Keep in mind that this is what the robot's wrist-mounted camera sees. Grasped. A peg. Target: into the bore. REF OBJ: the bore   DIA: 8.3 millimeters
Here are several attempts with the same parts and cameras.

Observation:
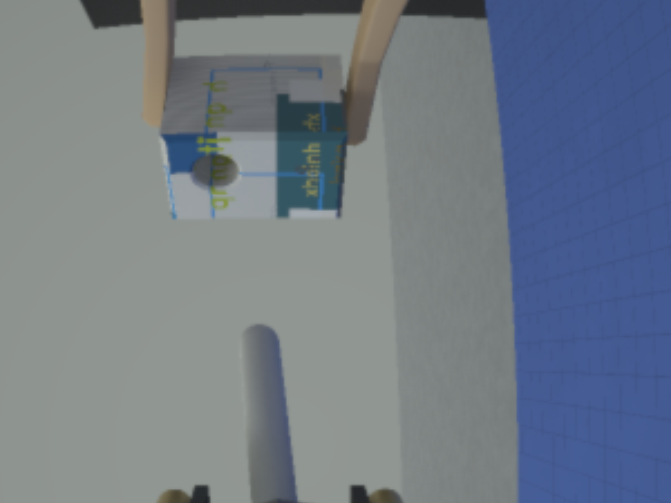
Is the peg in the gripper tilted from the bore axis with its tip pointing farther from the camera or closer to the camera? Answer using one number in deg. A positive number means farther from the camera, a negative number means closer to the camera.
4

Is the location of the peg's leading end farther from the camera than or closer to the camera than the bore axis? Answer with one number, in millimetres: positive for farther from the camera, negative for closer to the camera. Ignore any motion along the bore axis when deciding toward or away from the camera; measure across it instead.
-1.1

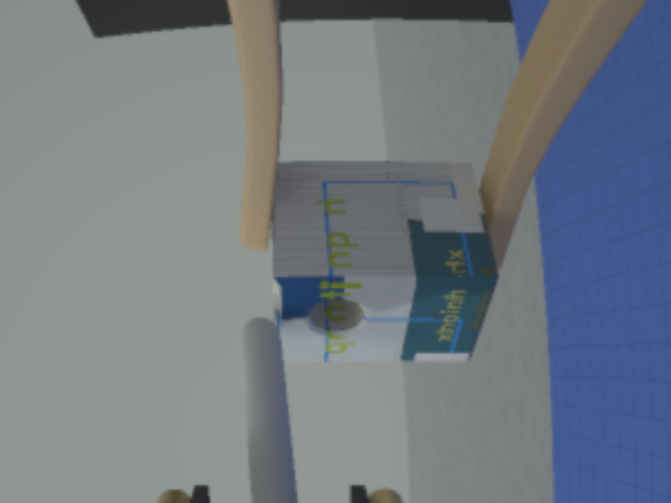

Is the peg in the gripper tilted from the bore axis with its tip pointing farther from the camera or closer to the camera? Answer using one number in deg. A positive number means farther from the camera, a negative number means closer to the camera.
0

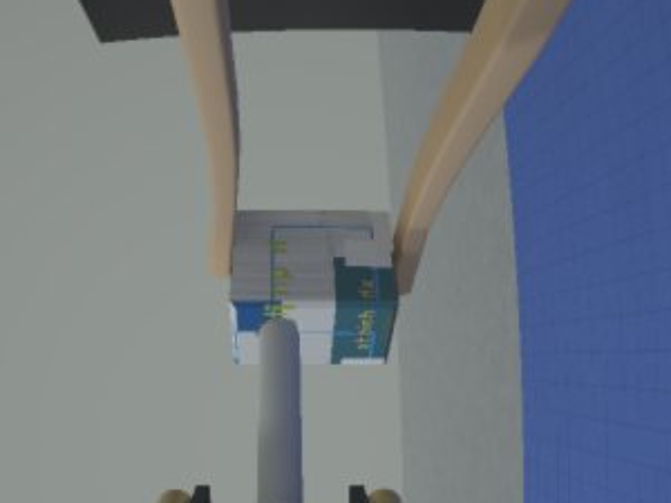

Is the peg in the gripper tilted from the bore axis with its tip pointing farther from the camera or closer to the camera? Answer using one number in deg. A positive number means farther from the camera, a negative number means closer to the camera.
0

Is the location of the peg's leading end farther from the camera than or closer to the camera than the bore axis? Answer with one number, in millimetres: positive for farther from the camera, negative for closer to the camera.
-32.0

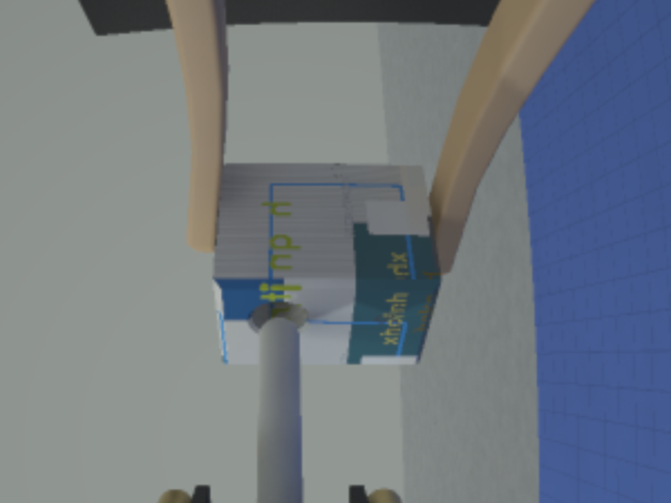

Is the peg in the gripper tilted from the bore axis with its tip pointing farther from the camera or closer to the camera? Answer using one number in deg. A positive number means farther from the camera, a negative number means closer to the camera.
0

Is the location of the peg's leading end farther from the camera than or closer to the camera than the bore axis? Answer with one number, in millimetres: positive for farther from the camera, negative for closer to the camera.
0.0

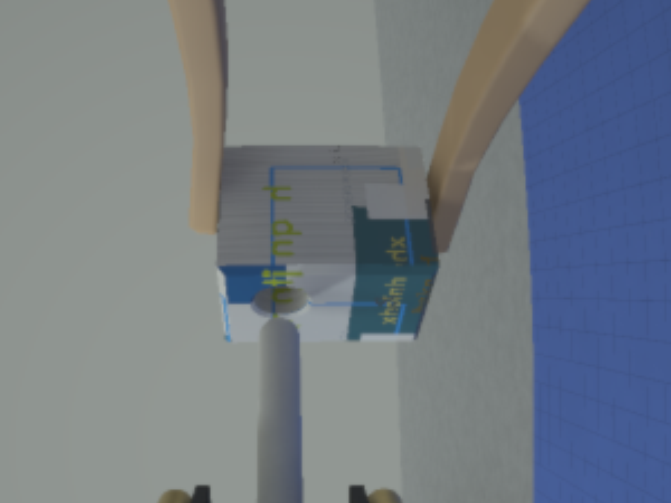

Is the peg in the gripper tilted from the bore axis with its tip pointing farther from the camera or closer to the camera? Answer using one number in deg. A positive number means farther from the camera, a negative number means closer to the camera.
5

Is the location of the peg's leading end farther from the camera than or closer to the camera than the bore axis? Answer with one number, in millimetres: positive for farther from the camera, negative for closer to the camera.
-1.4

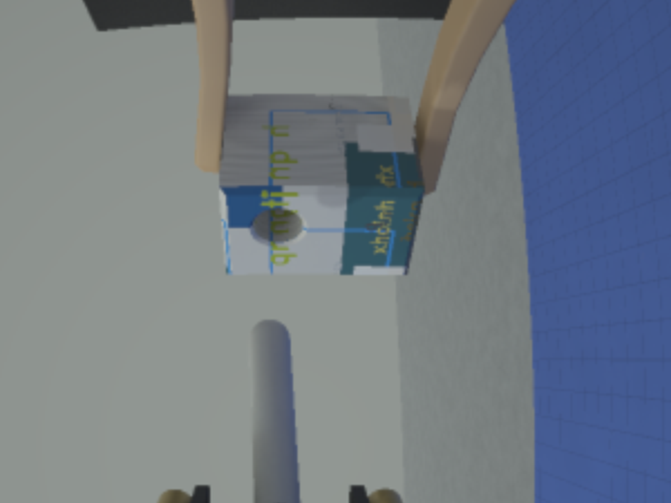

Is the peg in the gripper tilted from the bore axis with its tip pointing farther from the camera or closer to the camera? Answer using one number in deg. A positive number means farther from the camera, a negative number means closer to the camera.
1

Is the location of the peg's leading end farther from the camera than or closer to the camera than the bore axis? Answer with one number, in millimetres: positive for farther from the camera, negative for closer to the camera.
0.0

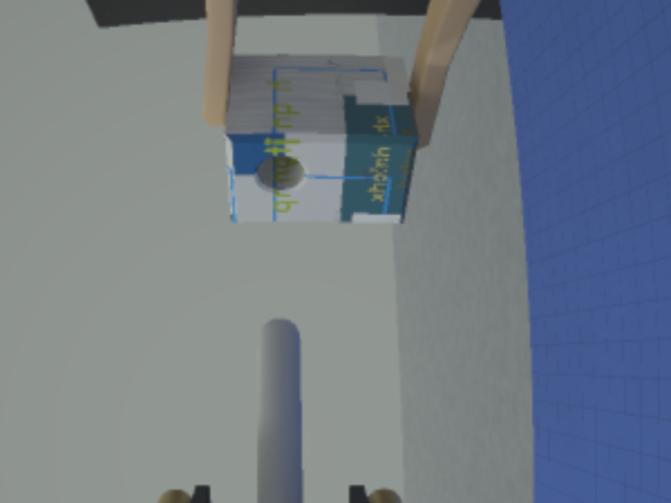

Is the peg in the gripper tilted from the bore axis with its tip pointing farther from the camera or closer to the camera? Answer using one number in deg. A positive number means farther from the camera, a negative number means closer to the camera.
0

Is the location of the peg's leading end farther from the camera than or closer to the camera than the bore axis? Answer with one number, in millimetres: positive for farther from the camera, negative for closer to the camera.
0.0

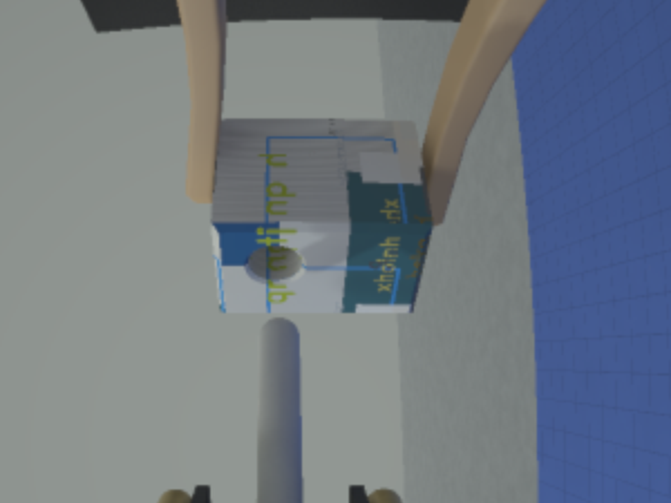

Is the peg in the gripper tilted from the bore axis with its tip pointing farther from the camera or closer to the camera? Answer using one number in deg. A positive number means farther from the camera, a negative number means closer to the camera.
0

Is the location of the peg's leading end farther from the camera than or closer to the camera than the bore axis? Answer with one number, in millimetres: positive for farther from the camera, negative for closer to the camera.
2.4
